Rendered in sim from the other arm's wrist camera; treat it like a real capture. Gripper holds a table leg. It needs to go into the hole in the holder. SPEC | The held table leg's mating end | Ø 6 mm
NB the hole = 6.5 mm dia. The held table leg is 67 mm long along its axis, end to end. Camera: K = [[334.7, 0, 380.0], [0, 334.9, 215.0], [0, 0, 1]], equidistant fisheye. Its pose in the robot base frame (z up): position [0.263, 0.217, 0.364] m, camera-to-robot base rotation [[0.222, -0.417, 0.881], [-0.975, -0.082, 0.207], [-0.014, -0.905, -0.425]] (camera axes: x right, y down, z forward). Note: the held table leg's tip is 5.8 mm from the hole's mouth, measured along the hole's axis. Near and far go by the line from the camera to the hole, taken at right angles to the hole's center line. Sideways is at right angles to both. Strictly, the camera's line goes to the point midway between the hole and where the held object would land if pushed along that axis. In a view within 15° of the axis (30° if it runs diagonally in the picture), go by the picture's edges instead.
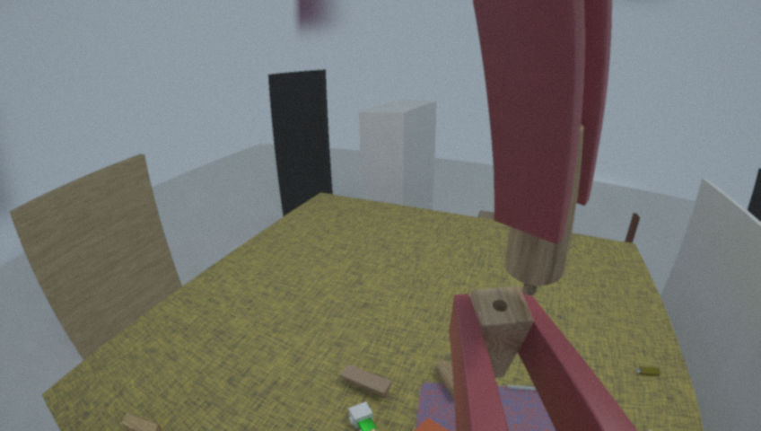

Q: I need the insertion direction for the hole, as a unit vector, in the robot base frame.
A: [0.16, 0.05, -0.99]
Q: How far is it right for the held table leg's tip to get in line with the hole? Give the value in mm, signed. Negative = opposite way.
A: -8.9
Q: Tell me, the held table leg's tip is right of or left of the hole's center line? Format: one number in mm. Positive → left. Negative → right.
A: -8.9
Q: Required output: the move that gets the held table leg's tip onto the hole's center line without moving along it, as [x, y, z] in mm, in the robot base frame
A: [-4.1, 11.0, -0.1]
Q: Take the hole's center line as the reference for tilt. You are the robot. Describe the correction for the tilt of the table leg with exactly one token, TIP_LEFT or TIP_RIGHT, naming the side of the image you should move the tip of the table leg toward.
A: TIP_LEFT
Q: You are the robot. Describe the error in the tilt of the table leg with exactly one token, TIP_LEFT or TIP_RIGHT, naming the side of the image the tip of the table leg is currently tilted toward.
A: TIP_RIGHT
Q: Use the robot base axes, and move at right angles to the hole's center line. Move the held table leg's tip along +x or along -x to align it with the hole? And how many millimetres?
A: -x, 4.1 mm
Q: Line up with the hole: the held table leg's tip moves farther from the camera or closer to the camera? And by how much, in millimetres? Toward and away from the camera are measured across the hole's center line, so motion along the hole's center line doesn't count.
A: Closer, 7.7 mm
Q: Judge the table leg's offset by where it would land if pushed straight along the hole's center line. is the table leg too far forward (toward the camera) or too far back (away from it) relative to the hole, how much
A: too far back, 7.7 mm
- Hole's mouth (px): (500,305)
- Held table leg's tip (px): (529,291)
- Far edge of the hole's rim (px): (502,300)
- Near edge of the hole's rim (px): (497,311)
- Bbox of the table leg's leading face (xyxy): [522, 286, 536, 296]
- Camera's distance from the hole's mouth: 13.8 cm
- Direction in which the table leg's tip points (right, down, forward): [0.12, 0.86, 0.50]
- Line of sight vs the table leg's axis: 48°
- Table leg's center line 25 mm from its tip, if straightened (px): (548,242)
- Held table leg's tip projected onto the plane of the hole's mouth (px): (525,300)
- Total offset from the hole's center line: 11.8 mm
